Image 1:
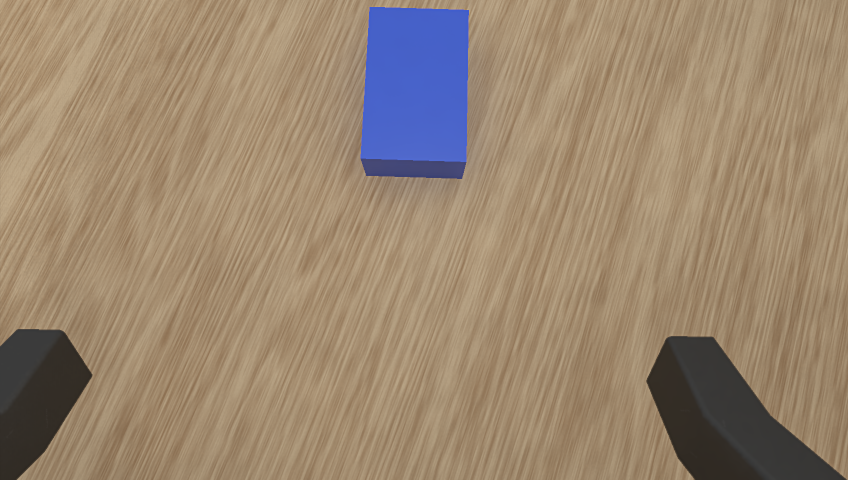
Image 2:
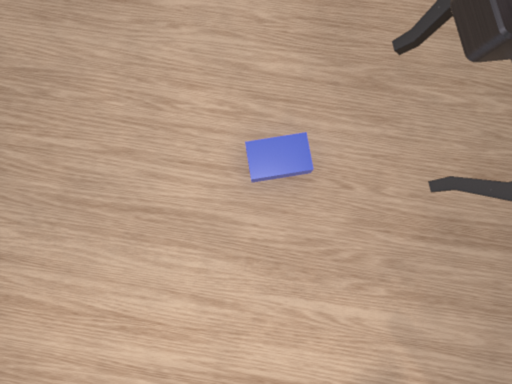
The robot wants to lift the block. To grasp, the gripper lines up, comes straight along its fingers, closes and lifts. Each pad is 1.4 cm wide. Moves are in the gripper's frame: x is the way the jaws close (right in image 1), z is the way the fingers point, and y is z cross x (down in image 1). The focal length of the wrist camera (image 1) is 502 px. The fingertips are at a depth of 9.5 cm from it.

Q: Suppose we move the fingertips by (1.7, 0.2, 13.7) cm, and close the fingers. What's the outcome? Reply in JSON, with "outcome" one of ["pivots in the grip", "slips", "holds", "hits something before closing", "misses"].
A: {"outcome": "holds"}

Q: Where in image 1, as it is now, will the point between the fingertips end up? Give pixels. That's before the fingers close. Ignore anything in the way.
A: (442, 87)

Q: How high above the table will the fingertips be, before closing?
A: 1.4 cm
